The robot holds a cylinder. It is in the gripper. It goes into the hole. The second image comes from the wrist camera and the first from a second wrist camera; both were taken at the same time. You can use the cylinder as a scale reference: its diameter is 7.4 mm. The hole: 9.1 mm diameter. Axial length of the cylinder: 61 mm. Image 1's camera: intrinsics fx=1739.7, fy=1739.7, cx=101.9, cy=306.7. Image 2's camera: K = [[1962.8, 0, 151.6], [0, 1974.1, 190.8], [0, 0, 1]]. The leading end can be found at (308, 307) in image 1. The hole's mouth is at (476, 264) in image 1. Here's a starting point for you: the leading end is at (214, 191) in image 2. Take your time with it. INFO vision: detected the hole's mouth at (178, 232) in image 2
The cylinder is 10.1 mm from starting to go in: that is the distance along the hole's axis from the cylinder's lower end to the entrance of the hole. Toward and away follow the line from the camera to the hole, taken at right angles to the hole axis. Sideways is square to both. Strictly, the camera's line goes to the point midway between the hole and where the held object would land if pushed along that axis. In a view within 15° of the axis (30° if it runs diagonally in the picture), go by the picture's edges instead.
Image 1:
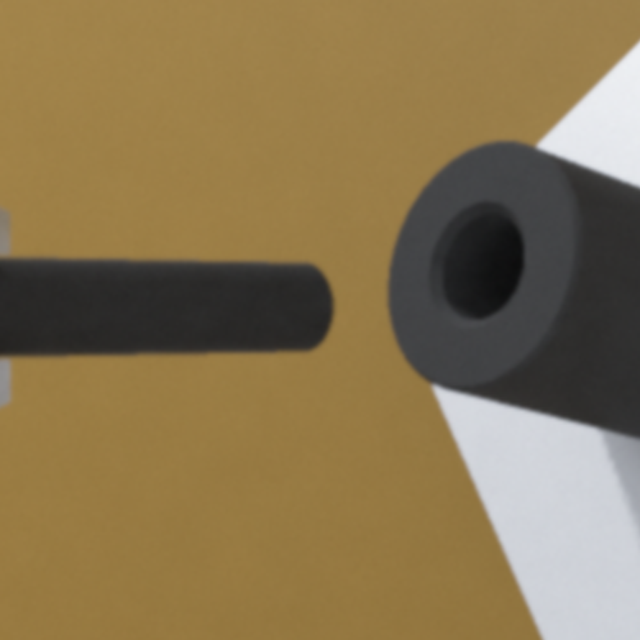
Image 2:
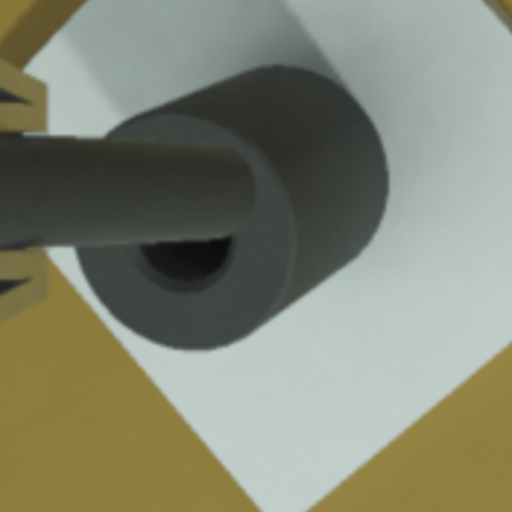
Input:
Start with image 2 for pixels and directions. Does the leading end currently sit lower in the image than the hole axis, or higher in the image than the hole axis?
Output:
higher

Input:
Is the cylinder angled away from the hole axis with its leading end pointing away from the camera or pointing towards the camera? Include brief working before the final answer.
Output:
Leading end at (214, 191)
30 mm back along its center line: (34, 191)
If it were straight, that would be at (34, 286)
The difference has a component of 39.7 px towards the camera
At about 13.14 px/mm, that's 39.7 / 13.14 = 3.0 mm
Its back end leans asin(3.0 / 30) = 6° that way, so its leading end points away from the camera
So: away

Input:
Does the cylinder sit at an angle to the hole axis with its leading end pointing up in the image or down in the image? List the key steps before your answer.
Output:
Leading end at (214, 191)
30 mm back along its center line: (34, 191)
If it were straight, that would be at (34, 286)
The difference has a component of 83.3 px up in the image
At about 15.43 px/mm, that's 83.3 / 15.43 = 5.4 mm
Its back end leans asin(5.4 / 30) = 10° that way, so its leading end points down in the image
So: down

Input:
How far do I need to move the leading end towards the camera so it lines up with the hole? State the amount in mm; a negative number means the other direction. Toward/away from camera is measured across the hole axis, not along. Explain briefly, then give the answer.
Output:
Image 2: leading end at (214, 191), hole at (178, 232)
Image 1: leading end at (308, 307), hole at (476, 264)
Let g be the gap along the axis, d the offset away from image 2's camera, and s the offset downward in image 2
s ≈ -1.6 mm
In image 2 it looks -4.0 mm out along the axis: 0.47 g + 0.88 d + 0.01 s = -4.0
In image 1 it looks 11.8 mm out along the axis: 0.71 g - 0.54 d + 0.45 s = 11.8
Solving: g = 10.1 mm, d = -9.9 mm
So: -9.9
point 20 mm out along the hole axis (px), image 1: (293, 206)
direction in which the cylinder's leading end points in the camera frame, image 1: [0.84, 0.00, 0.55]
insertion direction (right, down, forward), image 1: [0.81, 0.21, 0.55]
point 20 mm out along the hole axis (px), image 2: (72, 291)
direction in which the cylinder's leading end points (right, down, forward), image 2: [0.42, 0.00, 0.91]
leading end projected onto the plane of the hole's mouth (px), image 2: (262, 166)
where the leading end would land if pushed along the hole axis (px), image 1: (396, 331)

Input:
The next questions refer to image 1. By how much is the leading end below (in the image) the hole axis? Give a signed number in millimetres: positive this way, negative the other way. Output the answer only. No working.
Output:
7.3

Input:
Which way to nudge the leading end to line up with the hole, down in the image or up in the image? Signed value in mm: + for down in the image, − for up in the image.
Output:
-7.3
